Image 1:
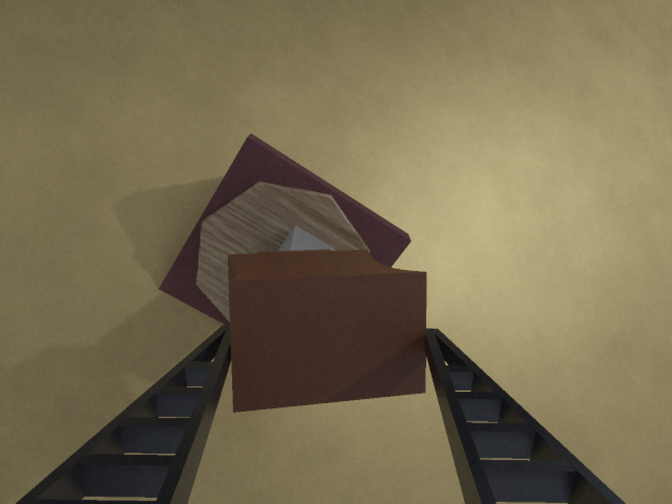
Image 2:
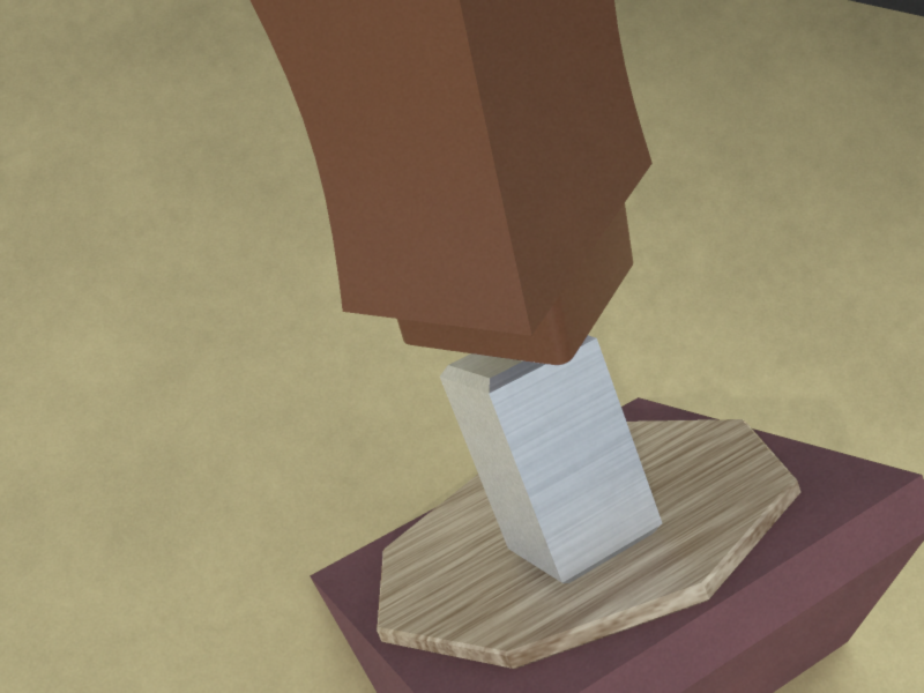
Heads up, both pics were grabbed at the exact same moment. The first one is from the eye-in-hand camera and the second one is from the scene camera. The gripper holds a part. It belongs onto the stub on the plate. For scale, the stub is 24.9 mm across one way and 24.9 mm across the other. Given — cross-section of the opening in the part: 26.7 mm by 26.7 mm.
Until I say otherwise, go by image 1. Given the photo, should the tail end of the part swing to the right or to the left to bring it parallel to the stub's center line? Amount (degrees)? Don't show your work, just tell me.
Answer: 9° left
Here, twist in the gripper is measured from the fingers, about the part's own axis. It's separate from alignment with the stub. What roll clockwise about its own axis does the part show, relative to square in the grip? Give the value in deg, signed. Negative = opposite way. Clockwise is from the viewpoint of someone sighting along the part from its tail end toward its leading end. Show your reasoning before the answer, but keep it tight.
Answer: Across its leading end, its midline runs from (254, 292) to (334, 288)
Square in the fingers, that would run from (254, 290) to (334, 289)
So it's rolled about 2° anticlockwise
Answer: -2
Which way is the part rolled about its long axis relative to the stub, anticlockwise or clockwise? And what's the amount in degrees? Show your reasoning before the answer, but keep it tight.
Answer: Across its leading end, its midline runs from (254, 292) to (334, 288)
Matched to the stub, that would run from (260, 270) to (328, 309)
So it's rolled about 32° anticlockwise
Answer: 32° anticlockwise
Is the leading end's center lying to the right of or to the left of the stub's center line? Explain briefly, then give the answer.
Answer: Leading end at (295, 290), stub at (297, 291)
Gap along the axis ≈ 9.5 mm
Pushed straight on, it lands at (296, 280)
Its miss has a component of 2.0 px to the left
Scale that way ≈ 2.14 px/mm
Offset = 2.0 / 2.14 = 0.9 mm
Answer: Left
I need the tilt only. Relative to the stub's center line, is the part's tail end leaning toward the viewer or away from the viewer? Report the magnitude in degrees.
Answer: 19° toward
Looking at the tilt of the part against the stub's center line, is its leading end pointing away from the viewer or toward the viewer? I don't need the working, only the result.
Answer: Away
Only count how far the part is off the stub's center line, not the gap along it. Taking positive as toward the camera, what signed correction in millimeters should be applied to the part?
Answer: -5.7 mm
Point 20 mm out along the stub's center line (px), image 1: (293, 313)
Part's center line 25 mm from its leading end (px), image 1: (303, 301)
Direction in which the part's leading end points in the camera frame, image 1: [-0.22, -0.11, 0.97]
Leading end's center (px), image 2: (519, 301)
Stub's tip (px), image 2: (512, 349)
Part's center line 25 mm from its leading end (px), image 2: (495, 189)
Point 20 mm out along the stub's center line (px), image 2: (477, 257)
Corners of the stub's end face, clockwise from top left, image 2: (448, 365), (532, 323), (580, 332), (489, 378)
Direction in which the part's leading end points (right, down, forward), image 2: [0.21, 0.80, 0.57]
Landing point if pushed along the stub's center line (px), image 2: (536, 345)
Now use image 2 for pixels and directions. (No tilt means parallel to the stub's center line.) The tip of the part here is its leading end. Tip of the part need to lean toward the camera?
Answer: Yes
